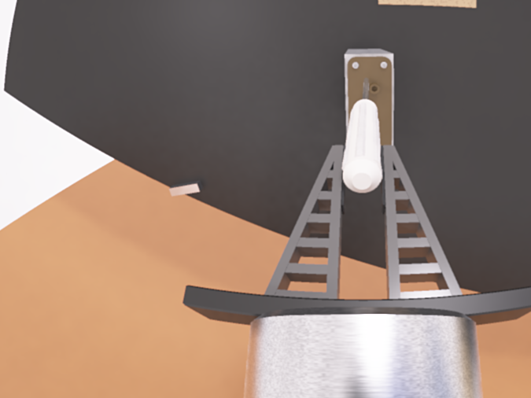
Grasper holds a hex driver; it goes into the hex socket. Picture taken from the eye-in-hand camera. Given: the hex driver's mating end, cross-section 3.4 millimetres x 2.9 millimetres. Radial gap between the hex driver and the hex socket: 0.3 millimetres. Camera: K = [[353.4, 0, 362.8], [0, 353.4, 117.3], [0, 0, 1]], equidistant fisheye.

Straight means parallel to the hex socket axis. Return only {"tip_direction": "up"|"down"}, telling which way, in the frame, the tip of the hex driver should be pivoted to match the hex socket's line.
{"tip_direction": "down"}
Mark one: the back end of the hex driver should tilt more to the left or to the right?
right
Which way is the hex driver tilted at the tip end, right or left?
Right
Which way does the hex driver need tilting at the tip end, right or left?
Left
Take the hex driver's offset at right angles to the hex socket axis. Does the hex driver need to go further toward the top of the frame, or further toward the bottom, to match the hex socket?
Further toward the bottom
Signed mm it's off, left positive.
5 mm
